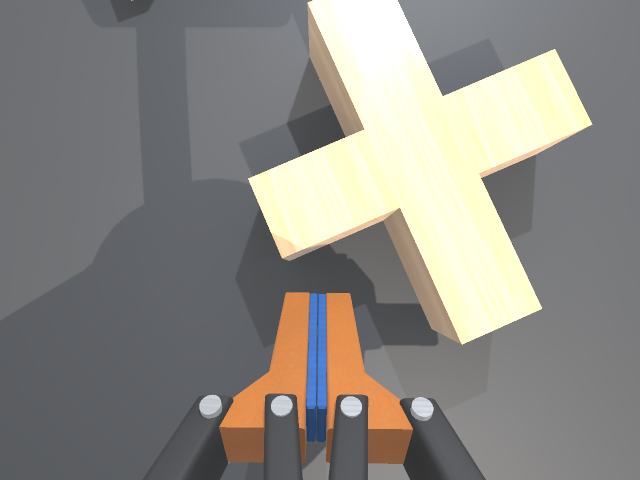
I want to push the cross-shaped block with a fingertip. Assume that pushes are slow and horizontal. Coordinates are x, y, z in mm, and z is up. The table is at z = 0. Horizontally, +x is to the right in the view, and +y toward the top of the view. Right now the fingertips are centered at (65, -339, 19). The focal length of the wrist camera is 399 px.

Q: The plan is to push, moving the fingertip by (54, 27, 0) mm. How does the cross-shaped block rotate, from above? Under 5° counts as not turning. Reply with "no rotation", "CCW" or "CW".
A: CCW
